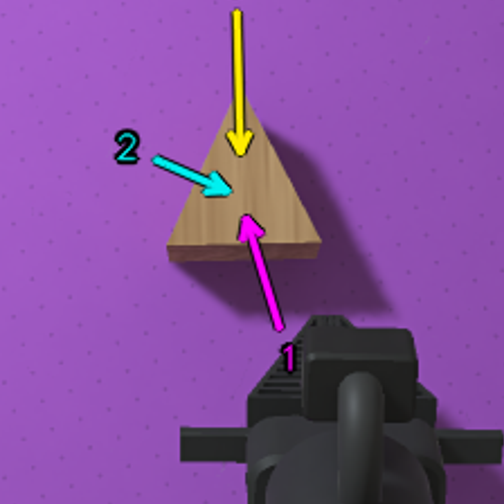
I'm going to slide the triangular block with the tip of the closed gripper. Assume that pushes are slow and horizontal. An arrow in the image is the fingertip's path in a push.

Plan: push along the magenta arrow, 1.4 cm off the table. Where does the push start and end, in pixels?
From (279, 327) to (246, 219)

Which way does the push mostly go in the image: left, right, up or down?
up

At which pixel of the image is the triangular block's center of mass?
(241, 200)

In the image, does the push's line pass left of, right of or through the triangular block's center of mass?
Through it

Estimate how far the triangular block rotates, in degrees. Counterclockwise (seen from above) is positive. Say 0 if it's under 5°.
0
